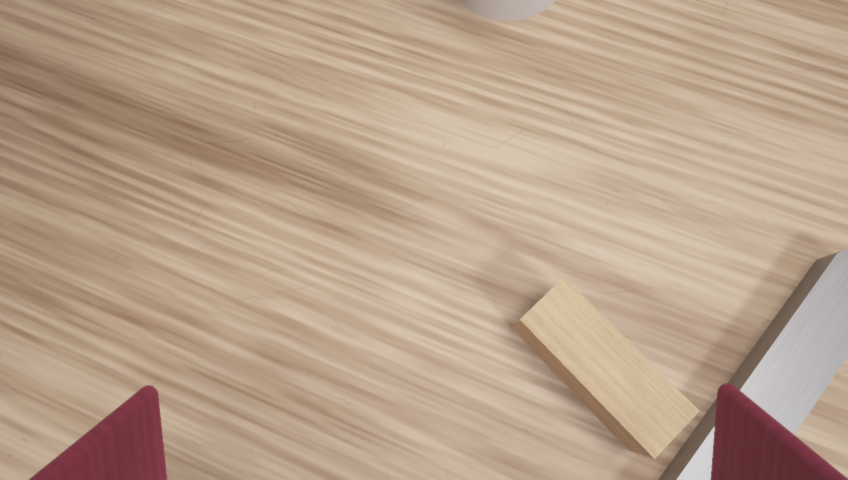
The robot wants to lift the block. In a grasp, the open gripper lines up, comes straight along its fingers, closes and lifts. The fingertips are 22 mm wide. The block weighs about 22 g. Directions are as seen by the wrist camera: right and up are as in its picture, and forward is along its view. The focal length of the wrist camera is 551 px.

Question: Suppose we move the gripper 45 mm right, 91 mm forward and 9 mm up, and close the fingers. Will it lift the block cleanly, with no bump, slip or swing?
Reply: Yes.
